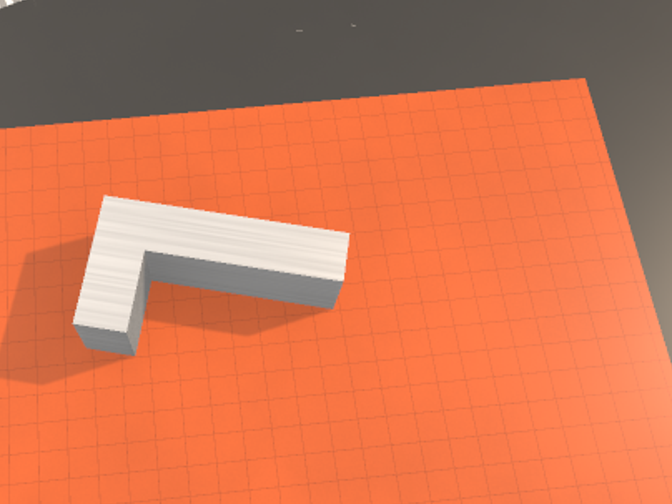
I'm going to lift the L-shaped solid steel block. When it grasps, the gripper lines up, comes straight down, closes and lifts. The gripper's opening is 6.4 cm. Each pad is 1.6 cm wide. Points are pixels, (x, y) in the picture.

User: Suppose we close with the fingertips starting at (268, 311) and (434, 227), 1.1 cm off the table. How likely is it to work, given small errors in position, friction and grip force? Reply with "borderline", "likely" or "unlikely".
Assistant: unlikely
